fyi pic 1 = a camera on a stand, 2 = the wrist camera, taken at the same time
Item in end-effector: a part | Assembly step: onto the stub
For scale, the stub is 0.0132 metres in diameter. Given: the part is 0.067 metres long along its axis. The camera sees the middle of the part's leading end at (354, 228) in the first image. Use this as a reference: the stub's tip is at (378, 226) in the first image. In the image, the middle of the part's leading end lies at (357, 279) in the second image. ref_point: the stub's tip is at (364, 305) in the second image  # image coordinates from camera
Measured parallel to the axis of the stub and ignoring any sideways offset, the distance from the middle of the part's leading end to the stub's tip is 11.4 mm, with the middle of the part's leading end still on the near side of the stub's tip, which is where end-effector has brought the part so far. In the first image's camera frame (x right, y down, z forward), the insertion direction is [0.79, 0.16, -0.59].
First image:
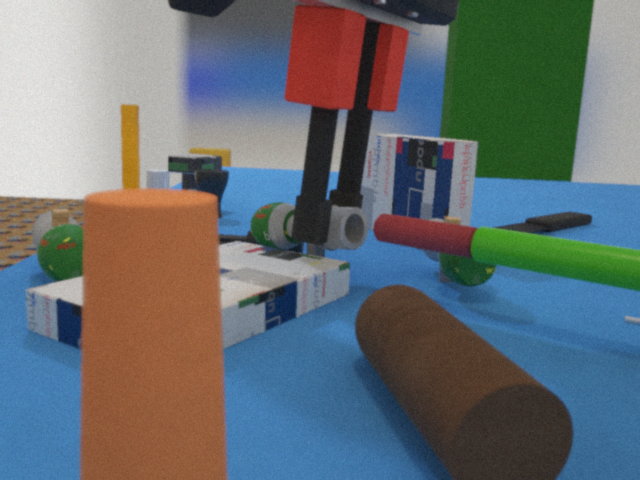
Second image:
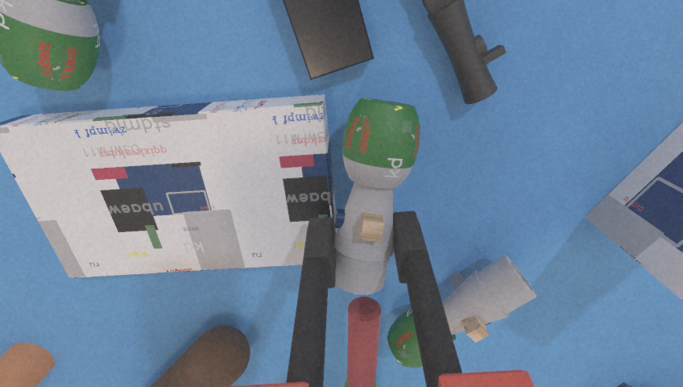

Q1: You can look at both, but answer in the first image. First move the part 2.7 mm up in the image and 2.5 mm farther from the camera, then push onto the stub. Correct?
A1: No. Tilt the part's rear end 6 degrees up in the image and 8 degrees closer to the camera, pivoting on its leading end. Then make that move, and push it straight on.
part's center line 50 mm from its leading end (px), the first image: (283, 226)
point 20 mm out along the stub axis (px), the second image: (366, 264)
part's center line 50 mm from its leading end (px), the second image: (378, 153)
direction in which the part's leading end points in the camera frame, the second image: [-0.13, 0.93, 0.33]
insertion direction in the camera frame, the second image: [-0.02, 0.89, 0.46]
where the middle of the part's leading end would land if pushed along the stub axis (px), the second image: (357, 301)
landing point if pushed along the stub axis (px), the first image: (375, 232)
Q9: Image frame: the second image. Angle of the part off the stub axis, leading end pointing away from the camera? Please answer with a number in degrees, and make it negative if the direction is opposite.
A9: -8
